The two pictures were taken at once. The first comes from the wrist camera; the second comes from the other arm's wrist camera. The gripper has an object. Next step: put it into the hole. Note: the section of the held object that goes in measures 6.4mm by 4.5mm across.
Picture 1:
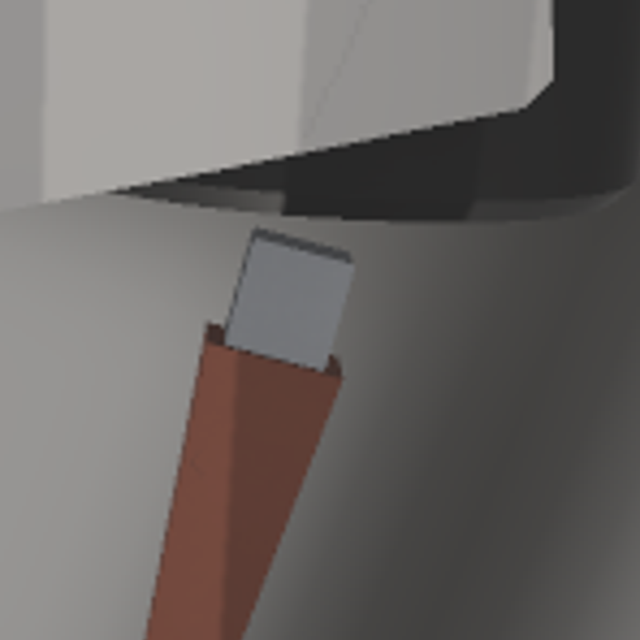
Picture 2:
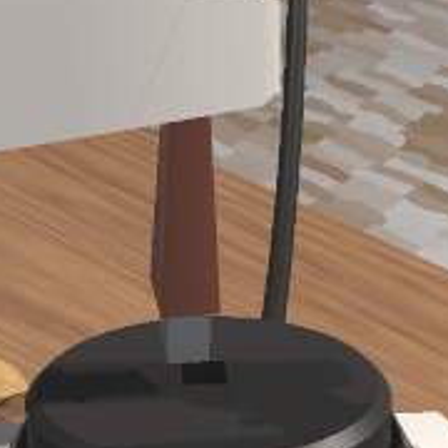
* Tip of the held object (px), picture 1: (303, 245)
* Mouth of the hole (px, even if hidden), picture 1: (349, 173)
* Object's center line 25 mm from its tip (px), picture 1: (196, 617)
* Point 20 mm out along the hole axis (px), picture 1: (321, 484)
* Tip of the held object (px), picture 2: (184, 346)
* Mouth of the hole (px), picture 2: (202, 371)
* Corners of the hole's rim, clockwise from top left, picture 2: (180, 359), (222, 358), (224, 383), (181, 384)
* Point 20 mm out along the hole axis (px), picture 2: (198, 200)
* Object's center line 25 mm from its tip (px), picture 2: (186, 139)
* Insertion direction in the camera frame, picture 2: [0.01, 0.90, 0.44]
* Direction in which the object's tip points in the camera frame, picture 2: [-0.03, 0.80, 0.60]
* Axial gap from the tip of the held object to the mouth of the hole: 4 mm
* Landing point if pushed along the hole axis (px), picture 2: (185, 382)
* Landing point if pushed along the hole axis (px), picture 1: (309, 175)
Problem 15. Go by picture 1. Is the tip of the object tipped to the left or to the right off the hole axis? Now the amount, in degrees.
Right, 11°
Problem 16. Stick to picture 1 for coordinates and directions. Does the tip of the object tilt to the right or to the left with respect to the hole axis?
Right
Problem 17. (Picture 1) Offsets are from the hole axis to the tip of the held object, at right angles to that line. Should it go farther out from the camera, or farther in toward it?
Farther out from the camera, 2 mm.
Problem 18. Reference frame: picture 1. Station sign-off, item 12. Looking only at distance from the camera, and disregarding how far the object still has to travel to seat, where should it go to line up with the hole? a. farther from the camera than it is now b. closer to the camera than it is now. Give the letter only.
a
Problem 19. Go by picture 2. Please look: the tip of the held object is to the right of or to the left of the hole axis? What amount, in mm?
Left, 2 mm
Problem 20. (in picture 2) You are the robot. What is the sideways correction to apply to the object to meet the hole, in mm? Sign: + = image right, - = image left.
+2 mm
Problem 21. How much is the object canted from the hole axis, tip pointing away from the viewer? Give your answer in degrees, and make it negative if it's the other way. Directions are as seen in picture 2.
11
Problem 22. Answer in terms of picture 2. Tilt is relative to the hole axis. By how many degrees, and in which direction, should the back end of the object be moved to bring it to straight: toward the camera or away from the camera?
11°, away from the camera
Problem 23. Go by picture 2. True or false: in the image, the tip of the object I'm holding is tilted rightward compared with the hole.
False
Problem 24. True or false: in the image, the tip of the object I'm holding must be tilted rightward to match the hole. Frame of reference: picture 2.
True
